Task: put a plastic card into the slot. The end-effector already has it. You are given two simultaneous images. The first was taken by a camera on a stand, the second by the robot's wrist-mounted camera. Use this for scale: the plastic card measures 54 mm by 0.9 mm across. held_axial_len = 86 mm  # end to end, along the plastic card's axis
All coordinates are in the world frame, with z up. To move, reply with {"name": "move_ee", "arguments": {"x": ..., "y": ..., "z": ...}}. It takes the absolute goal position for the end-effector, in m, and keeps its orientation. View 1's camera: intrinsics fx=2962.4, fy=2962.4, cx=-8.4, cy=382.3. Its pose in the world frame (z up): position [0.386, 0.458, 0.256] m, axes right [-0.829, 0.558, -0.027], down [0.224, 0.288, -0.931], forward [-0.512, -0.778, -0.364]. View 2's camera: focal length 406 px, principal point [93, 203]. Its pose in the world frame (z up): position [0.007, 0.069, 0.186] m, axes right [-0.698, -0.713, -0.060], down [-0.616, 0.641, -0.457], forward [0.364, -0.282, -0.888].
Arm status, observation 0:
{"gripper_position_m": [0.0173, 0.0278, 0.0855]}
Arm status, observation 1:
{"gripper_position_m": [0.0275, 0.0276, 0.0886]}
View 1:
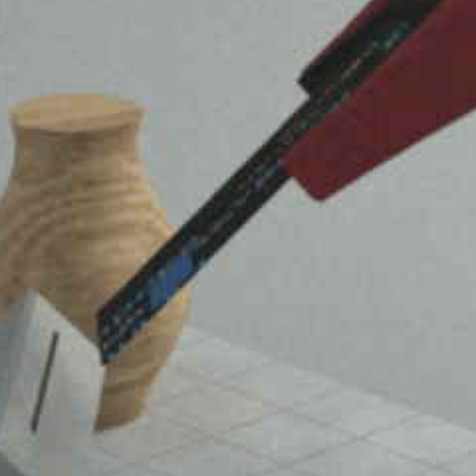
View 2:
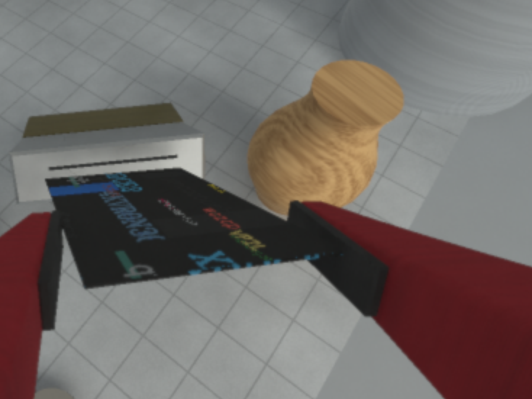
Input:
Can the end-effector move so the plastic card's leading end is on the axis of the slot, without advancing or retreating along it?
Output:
{"name": "move_ee", "arguments": {"x": 0.0281, "y": 0.0267, "z": 0.0896}}
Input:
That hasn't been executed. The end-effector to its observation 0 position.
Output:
{"name": "move_ee", "arguments": {"x": 0.0173, "y": 0.0278, "z": 0.0855}}
